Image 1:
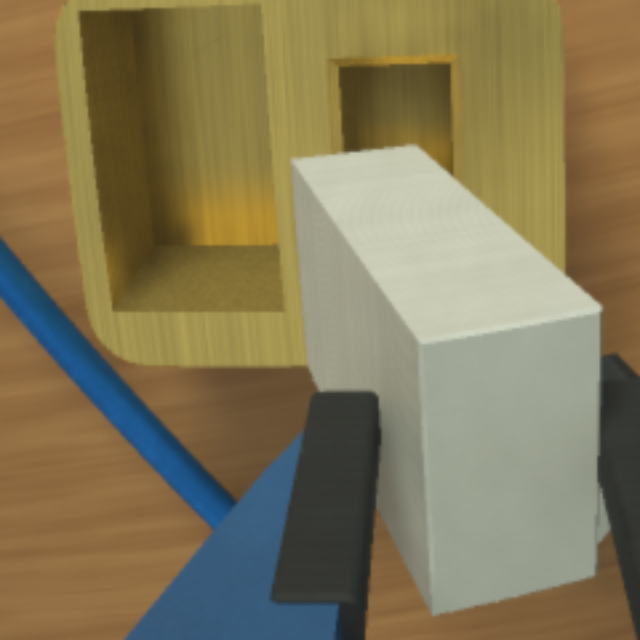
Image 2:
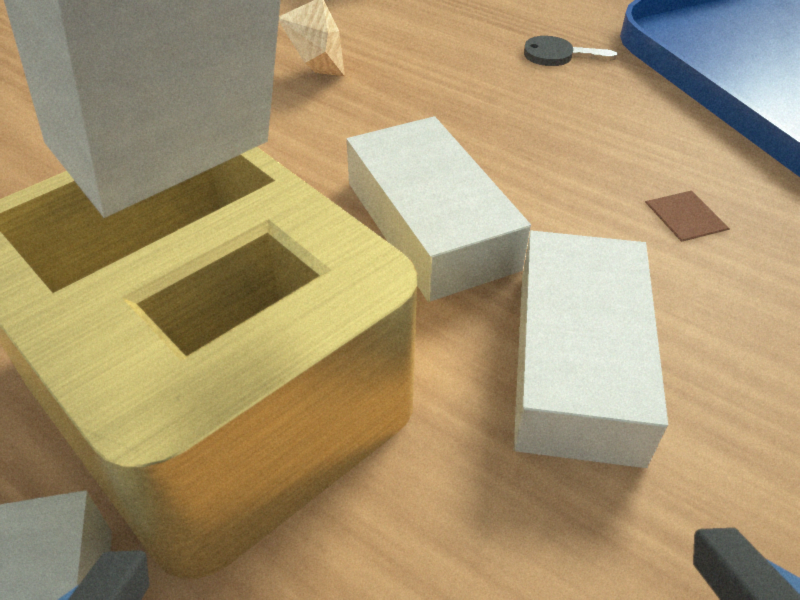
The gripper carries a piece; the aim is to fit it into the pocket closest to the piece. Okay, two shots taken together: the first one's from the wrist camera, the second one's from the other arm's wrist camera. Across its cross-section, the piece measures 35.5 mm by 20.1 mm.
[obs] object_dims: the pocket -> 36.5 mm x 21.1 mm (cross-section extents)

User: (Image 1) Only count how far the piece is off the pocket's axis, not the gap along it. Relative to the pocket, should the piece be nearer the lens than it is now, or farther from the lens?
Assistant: Nearer
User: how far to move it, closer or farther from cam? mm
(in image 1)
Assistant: closer, 6 mm
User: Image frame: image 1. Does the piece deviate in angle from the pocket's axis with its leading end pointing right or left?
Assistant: left
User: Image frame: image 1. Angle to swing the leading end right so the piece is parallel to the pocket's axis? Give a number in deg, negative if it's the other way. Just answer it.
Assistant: 17
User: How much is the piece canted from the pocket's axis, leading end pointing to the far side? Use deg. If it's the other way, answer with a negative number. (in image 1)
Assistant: 4
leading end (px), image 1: (359, 257)
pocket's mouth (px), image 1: (397, 160)
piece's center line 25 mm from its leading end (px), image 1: (402, 317)
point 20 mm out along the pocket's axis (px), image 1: (394, 193)
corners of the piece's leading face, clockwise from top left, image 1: (290, 158), (415, 144), (424, 346), (307, 365)
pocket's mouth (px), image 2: (228, 283)
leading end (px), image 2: (161, 143)
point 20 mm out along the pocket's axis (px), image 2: (212, 215)
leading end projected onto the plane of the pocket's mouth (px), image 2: (198, 281)
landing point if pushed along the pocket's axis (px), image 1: (372, 184)
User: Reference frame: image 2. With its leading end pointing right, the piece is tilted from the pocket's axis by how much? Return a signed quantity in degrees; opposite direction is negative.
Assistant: -7
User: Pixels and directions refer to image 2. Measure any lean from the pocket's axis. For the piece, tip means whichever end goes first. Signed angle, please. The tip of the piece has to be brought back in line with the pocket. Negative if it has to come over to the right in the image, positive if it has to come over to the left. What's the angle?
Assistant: -7°
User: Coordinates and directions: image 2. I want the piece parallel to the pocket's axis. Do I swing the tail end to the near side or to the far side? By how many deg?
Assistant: 16° to the far side
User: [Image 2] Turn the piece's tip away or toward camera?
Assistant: toward
